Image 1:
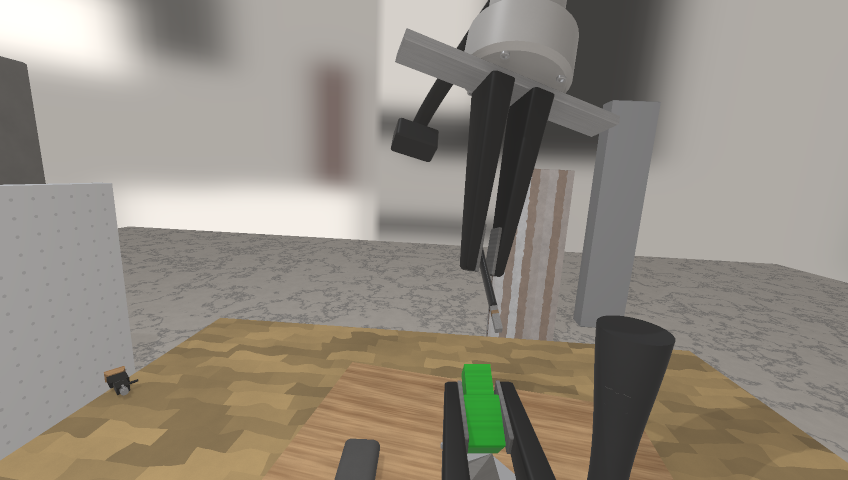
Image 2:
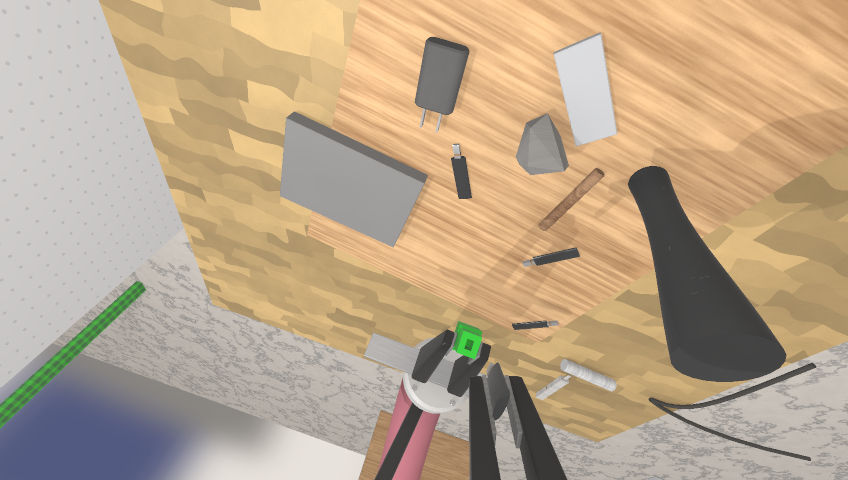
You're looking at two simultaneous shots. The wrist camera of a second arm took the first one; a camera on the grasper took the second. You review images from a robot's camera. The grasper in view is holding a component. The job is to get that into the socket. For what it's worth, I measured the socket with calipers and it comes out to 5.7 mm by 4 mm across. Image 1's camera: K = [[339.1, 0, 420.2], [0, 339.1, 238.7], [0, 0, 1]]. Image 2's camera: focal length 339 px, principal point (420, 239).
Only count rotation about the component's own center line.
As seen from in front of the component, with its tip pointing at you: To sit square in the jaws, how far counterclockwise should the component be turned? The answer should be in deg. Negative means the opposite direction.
-28
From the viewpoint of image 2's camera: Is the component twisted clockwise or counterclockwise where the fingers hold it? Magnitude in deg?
Clockwise, 28 degrees
